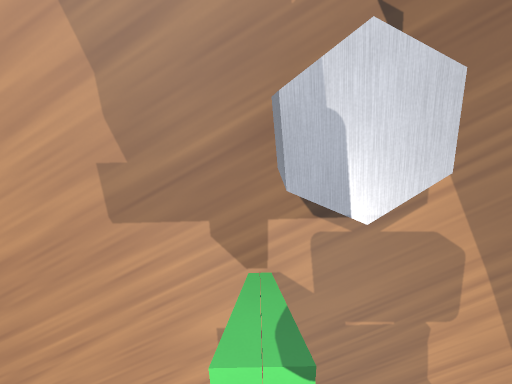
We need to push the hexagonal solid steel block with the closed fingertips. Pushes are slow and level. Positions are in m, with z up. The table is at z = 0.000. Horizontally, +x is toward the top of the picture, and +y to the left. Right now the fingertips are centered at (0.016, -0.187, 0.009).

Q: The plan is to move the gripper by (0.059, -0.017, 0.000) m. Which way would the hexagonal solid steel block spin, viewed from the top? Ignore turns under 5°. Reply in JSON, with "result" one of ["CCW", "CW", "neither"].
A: {"result": "CW"}

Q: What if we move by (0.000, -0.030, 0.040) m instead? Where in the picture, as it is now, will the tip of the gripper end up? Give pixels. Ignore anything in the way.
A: (357, 363)

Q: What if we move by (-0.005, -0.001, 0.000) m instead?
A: (261, 289)

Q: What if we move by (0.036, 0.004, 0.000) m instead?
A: (249, 210)
